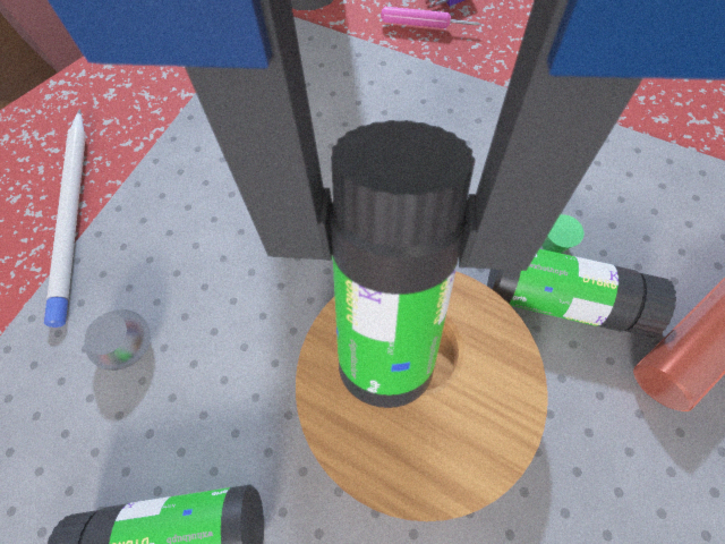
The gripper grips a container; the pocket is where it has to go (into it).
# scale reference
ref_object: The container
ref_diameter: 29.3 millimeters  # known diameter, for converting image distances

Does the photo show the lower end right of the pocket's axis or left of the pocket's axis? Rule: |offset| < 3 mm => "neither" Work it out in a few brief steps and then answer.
Lower end at (385, 367), pocket at (418, 348)
Gap along the axis ≈ 47.2 mm
Pushed straight in, it lands at (384, 388)
Its miss has a component of 35.4 px left
Scale that way ≈ 2.4 px/mm
Offset = 35.4 / 2.4 = 14.8 mm
Answer: left
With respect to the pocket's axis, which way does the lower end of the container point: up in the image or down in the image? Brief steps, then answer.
Lower end at (385, 367)
50 mm back along its center line: (395, 249)
If it were straight, that would be at (388, 325)
The difference has a component of 81.6 px up in the image
At about 4.23 px/mm, that's 81.6 / 4.23 = 19.3 mm
Its top leans asin(19.3 / 50) = 23° that way, so its lower end points down in the image
Answer: down
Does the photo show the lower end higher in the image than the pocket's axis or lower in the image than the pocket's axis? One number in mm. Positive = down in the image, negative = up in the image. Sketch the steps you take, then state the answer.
Lower end at (385, 367), pocket at (418, 348)
Gap along the axis ≈ 47.2 mm
Pushed straight in, it lands at (384, 388)
Its miss has a component of 39.8 px down in the image
Scale that way ≈ 2.42 px/mm
Offset = 39.8 / 2.42 = 16.4 mm
Answer: 16.4
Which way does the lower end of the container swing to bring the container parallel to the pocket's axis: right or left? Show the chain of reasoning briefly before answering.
Lower end at (385, 367)
50 mm back along its center line: (395, 249)
If it were straight, that would be at (388, 325)
The difference has a component of 9.0 px right
At about 4.52 px/mm, that's 9.0 / 4.52 = 2.0 mm
Its top leans asin(2.0 / 50) = 2° that way, so its lower end points left
Answer: right
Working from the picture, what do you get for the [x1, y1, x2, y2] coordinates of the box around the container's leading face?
[345, 335, 425, 404]
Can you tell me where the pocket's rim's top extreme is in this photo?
(416, 309)
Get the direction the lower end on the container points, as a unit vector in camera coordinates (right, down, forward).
[-0.01, 0.71, 0.71]
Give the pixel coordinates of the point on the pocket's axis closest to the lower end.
(429, 316)
